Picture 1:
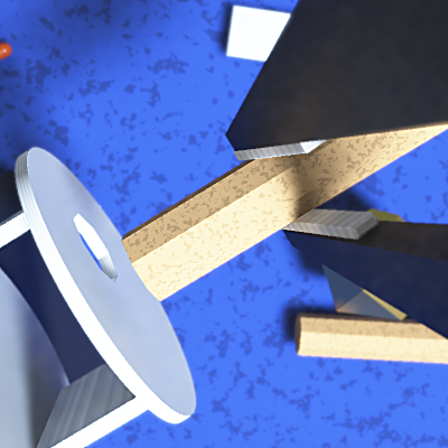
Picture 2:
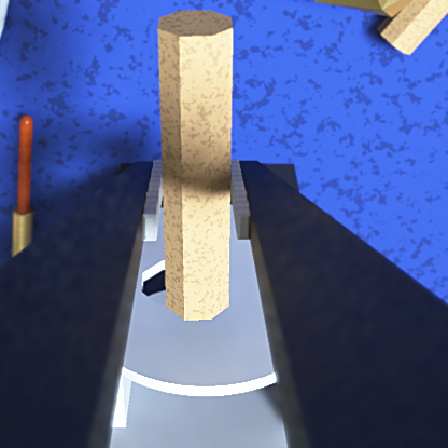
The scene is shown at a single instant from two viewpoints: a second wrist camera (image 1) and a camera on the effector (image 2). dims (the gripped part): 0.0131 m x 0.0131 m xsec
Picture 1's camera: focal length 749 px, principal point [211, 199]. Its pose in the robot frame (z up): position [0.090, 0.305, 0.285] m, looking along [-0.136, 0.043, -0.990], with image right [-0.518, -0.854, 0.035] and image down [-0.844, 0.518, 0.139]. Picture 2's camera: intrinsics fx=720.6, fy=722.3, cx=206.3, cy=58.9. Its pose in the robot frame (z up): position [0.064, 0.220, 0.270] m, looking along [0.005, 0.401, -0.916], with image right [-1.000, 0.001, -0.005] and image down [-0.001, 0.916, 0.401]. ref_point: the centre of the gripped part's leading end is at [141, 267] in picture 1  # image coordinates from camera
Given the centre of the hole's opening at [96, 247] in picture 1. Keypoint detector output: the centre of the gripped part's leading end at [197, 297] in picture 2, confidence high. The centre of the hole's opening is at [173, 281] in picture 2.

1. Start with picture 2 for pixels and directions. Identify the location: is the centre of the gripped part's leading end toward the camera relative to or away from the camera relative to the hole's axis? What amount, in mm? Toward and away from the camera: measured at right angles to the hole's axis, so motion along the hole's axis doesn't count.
14 mm toward
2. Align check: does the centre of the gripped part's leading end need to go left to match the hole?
yes
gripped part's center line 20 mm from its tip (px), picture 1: [234, 211]
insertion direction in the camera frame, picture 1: [-0.85, 0.52, 0.04]
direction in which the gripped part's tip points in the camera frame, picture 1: [-0.85, 0.52, 0.04]
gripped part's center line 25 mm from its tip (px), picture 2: [196, 198]
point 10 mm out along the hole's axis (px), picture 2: [173, 247]
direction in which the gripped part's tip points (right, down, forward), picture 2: [0.00, 0.92, 0.40]
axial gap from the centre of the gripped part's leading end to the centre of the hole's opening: 8 mm
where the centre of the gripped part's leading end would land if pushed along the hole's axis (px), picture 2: [197, 326]
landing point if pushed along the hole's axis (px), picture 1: [104, 289]
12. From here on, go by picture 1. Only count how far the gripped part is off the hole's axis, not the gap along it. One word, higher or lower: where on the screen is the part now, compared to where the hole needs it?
lower
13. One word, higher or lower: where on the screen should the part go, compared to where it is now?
higher
